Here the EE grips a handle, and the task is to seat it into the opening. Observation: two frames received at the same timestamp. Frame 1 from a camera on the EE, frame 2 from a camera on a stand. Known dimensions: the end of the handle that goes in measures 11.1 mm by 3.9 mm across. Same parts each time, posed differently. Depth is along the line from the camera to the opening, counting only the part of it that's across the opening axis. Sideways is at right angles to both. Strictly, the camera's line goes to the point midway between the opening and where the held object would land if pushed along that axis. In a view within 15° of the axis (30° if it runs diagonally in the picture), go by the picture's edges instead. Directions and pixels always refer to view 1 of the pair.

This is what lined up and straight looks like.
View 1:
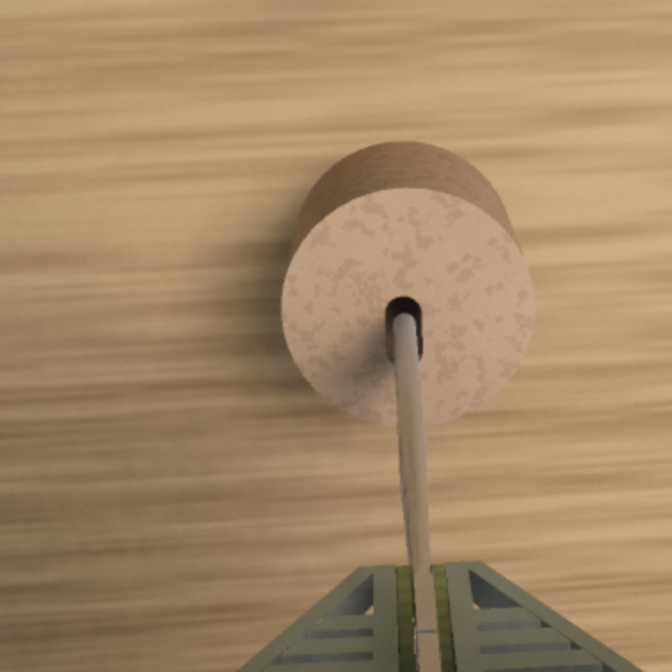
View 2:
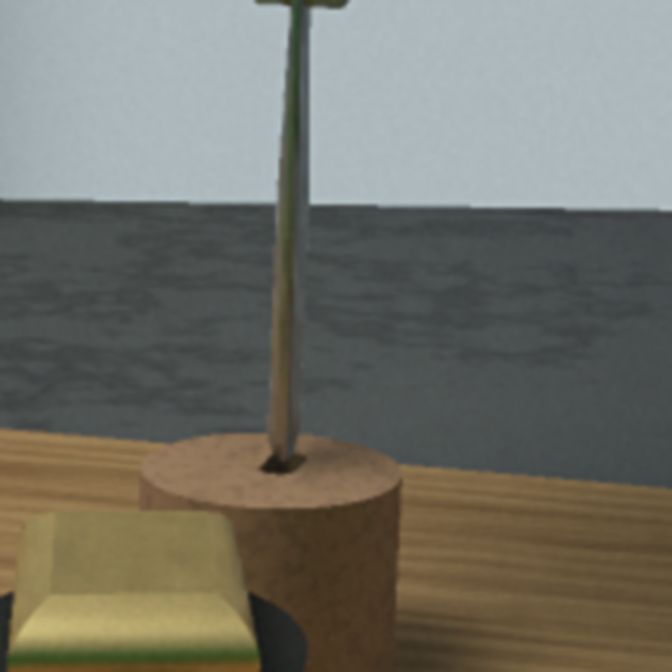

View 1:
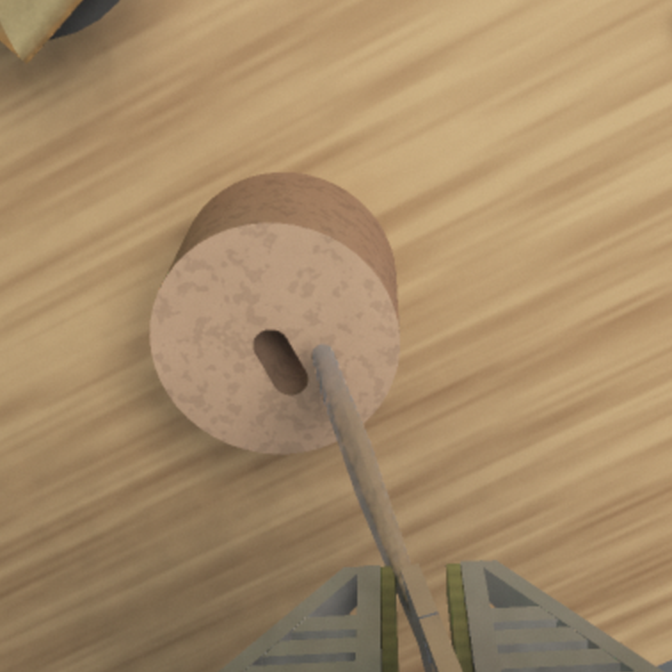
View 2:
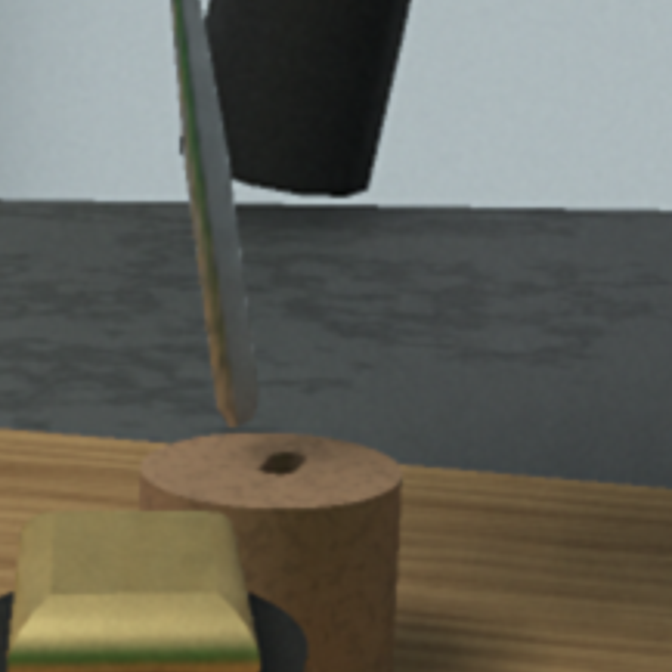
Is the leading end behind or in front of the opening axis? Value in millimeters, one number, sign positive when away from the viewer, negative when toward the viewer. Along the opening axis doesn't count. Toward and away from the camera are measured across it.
-3.1
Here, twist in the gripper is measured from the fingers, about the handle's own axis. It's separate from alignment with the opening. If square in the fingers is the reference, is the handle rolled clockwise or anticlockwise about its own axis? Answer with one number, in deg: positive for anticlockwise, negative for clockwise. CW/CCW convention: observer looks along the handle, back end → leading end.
10
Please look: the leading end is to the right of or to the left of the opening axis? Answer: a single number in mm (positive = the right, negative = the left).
7.9
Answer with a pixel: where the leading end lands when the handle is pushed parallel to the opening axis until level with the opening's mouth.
(326, 353)

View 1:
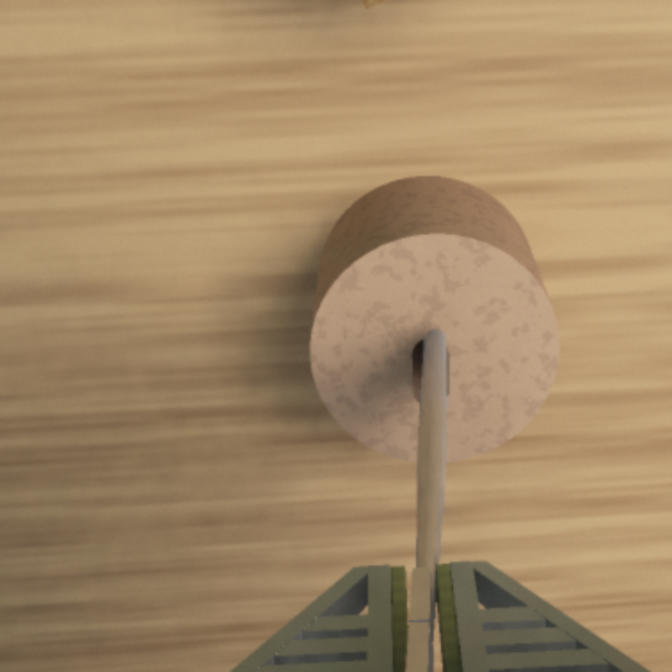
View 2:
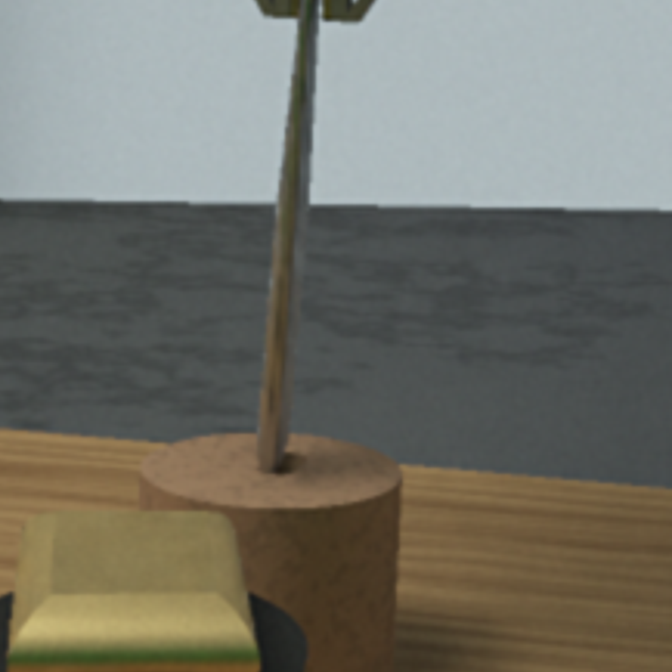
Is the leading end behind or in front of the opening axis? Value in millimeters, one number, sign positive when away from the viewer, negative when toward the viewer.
-4.4
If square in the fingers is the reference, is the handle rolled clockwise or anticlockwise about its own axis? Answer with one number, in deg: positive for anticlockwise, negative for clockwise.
0
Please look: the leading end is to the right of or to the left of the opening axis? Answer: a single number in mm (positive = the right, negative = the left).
1.5
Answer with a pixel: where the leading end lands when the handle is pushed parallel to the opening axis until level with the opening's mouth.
(436, 349)

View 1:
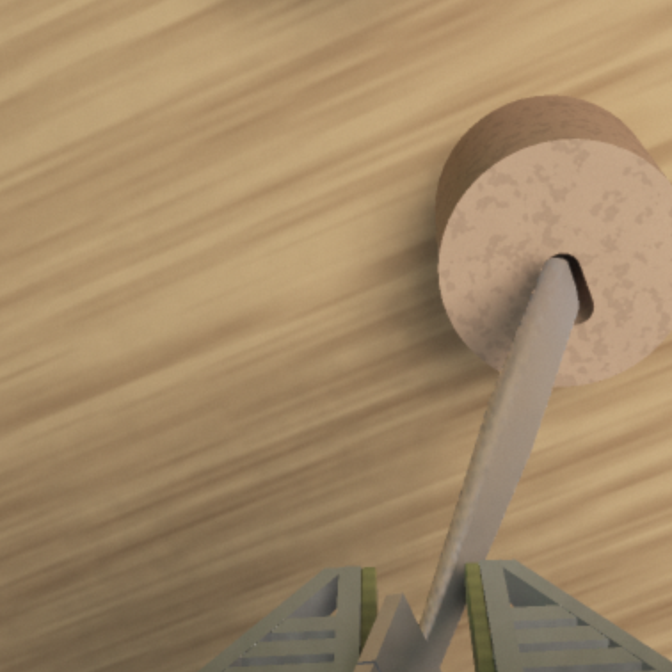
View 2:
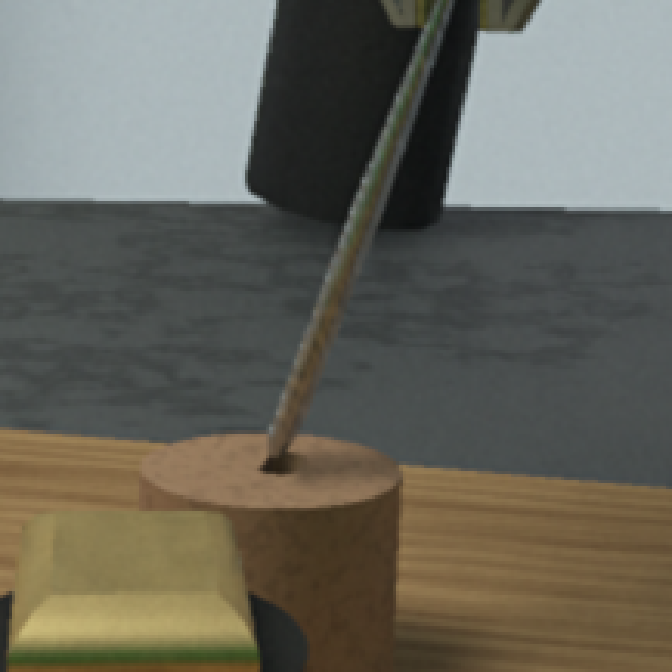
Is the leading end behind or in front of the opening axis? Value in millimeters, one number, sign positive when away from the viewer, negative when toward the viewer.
-3.7
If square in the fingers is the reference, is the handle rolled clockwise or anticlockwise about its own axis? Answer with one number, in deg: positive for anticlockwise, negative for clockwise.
21
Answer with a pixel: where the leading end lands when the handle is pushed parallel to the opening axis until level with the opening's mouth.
(563, 270)

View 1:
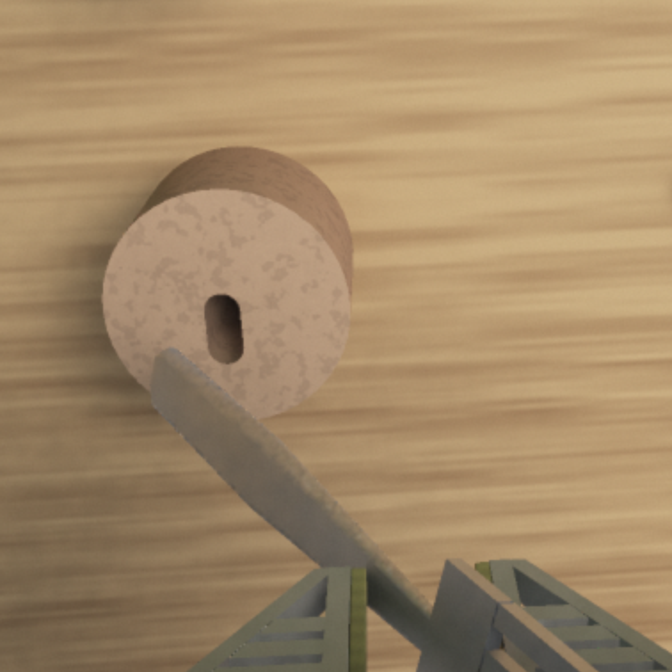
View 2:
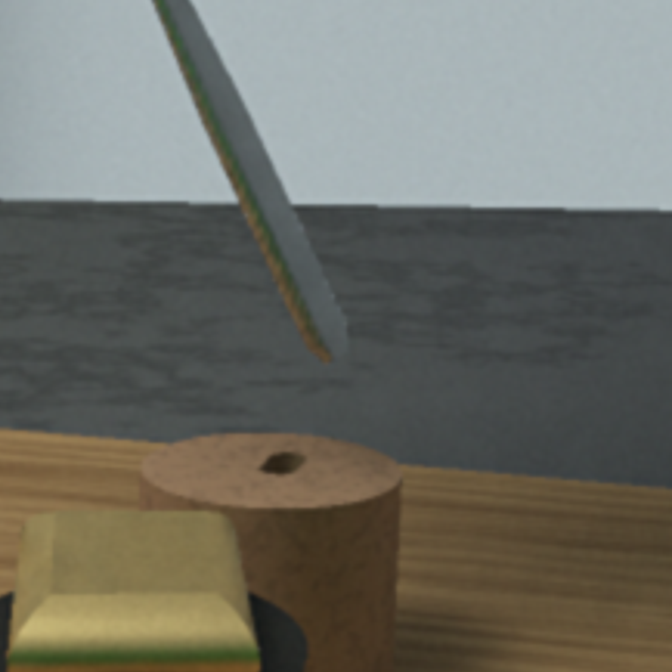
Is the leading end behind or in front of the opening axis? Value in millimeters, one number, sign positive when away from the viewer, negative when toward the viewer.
3.7
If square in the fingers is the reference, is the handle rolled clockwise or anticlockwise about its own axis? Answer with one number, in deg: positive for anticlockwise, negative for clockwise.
-18
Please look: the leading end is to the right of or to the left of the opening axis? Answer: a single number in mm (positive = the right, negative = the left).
-8.0
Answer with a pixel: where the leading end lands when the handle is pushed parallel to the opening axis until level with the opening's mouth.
(176, 330)
